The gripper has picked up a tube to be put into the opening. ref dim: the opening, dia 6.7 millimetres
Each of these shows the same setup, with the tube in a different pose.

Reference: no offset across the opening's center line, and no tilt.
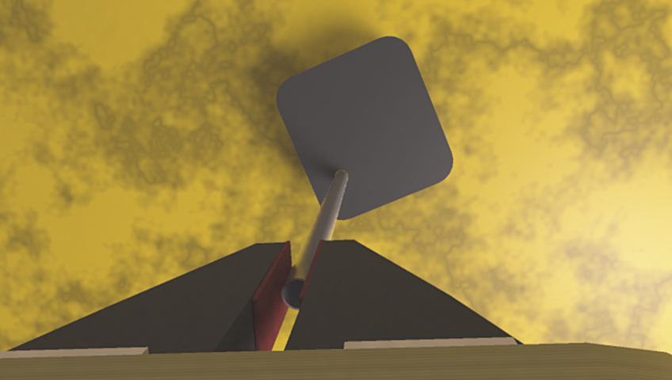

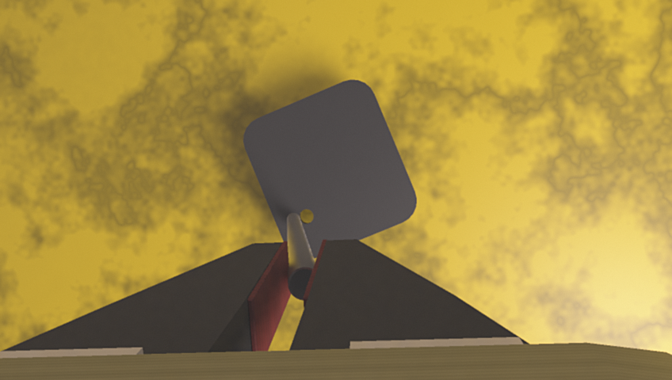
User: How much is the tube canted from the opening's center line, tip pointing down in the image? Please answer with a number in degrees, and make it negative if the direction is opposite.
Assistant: 0
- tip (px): [293, 219]
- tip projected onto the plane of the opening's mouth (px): [293, 219]

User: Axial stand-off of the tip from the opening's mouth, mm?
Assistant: Hard to tell from nearly end-on: about 0 to 14 mm. A side view would help.

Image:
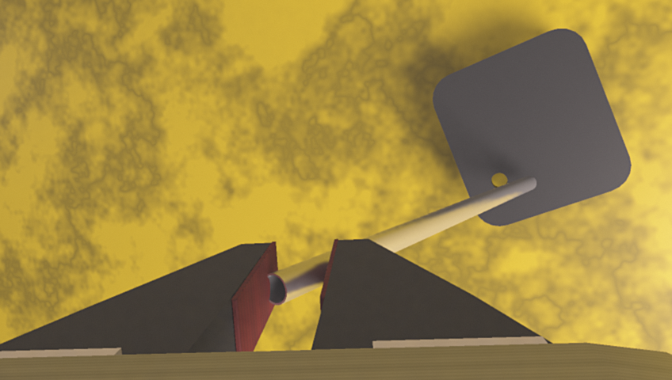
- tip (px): [529, 182]
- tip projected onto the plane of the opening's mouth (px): [528, 180]

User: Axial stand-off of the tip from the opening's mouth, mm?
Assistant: Hard to tell from nearly end-on: about 0 to 22 mm. A side view would help.

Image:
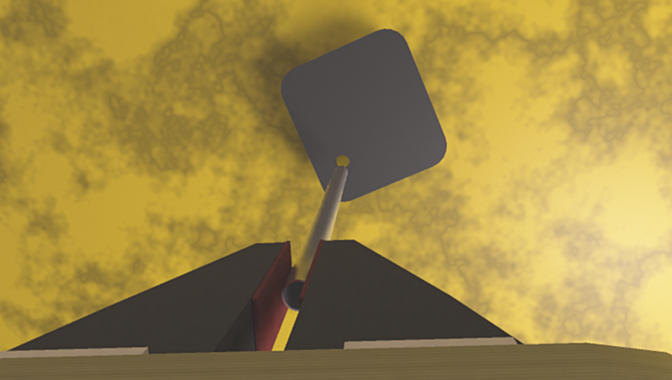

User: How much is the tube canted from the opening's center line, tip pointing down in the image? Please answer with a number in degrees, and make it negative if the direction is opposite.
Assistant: 0
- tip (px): [341, 171]
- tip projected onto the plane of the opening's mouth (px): [342, 166]

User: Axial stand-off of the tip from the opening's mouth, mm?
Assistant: Hard to tell from nearly end-on: about 5 to 33 mm. A side view would help.

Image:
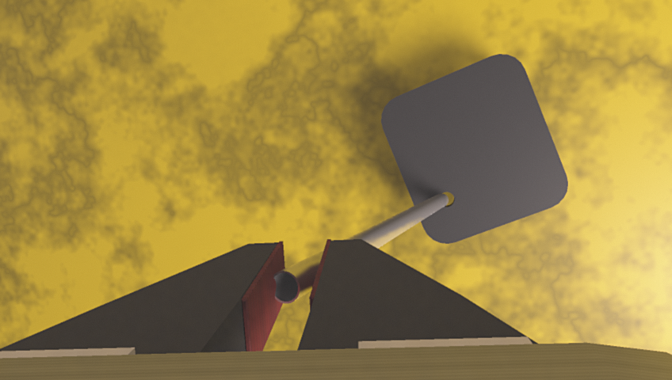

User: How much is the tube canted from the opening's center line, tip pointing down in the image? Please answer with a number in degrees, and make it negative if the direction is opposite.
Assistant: 2
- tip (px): [441, 200]
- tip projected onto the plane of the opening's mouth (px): [441, 199]

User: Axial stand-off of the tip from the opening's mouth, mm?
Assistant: Hard to tell from nearly end-on: about 0 to 14 mm. A side view would help.

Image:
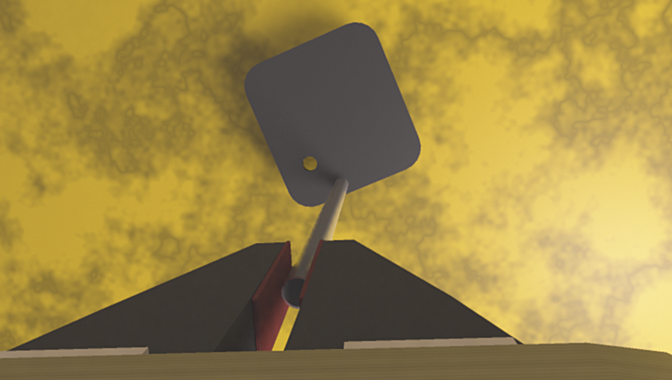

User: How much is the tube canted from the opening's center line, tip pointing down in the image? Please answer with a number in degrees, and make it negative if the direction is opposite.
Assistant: 0
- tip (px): [341, 183]
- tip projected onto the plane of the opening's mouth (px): [341, 183]

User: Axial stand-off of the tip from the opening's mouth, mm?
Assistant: Hard to tell from nearly end-on: about 0 to 14 mm. A side view would help.

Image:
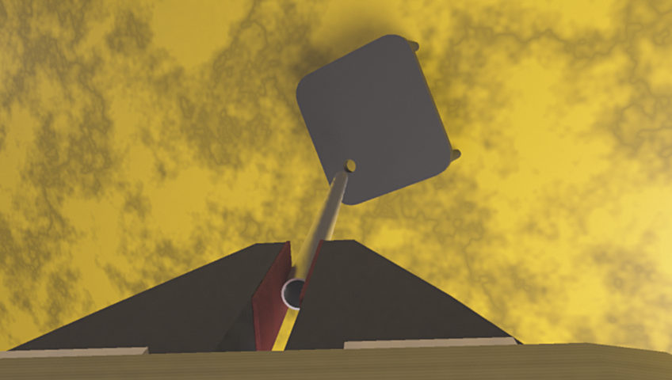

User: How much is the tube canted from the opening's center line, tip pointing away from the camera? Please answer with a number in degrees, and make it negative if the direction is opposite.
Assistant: 20
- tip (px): [341, 177]
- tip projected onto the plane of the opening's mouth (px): [360, 170]
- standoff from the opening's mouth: 23.0 mm
